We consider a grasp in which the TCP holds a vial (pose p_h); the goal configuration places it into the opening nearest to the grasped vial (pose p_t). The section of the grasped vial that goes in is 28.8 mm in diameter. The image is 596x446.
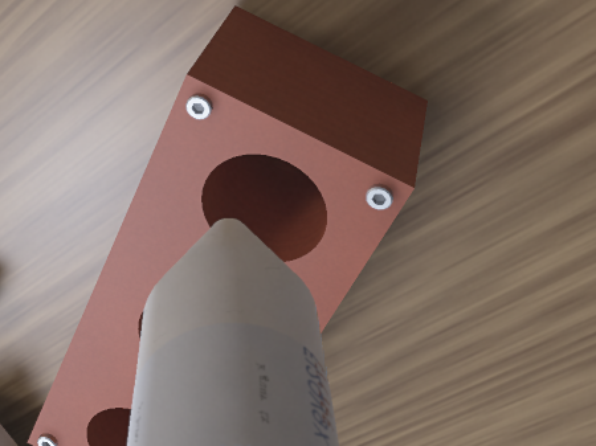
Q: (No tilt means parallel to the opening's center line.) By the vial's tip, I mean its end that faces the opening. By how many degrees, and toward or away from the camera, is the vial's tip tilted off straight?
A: 9 degrees, away from the camera.
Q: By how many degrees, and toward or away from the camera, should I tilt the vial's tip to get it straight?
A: 9 degrees, toward the camera.
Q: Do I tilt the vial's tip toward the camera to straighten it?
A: Yes.
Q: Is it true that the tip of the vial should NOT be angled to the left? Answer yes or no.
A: yes
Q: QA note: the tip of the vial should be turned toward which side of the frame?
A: Right
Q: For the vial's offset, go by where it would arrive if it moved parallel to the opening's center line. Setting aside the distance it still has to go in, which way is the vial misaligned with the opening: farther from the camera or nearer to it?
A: Nearer
